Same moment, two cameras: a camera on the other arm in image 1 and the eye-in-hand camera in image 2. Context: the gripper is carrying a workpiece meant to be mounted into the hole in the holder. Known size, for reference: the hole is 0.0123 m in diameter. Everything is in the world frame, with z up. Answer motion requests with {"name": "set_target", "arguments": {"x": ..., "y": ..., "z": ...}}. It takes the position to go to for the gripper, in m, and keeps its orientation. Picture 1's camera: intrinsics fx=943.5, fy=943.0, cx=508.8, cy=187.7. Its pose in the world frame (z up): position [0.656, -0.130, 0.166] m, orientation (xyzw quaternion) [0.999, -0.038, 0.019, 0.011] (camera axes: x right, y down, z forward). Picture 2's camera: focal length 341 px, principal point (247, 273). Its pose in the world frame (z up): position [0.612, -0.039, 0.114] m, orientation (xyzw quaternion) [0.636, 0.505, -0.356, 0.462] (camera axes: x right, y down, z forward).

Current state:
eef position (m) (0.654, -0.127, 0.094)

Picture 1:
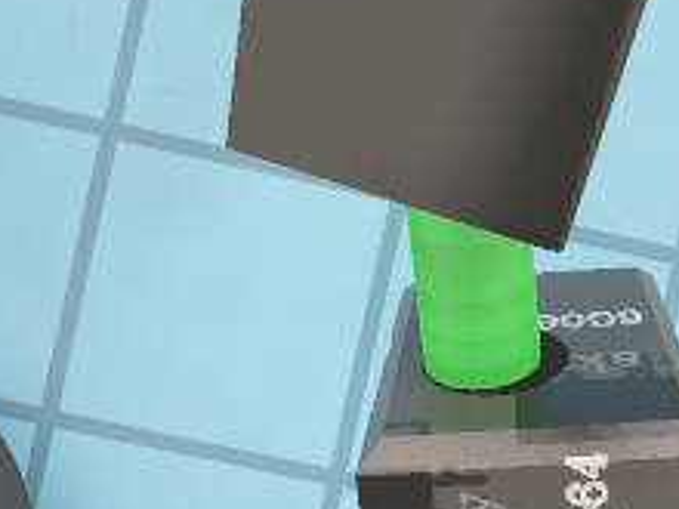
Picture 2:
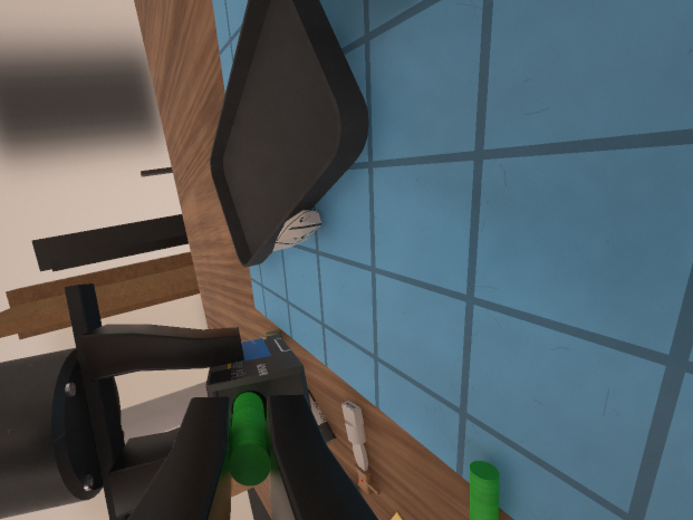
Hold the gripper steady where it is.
{"name": "set_target", "arguments": {"x": 0.654, "y": -0.127, "z": 0.094}}

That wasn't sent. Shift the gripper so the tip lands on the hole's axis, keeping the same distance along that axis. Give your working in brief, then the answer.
Now at (0.654, -0.127, 0.094)
Move by (0.001, 0.000, 0.000)
x: 0.654 + 0.001 = 0.655
y: -0.127 + 0.000 = -0.127
z: 0.094 + 0.000 = 0.094
Answer: {"name": "set_target", "arguments": {"x": 0.655, "y": -0.127, "z": 0.094}}
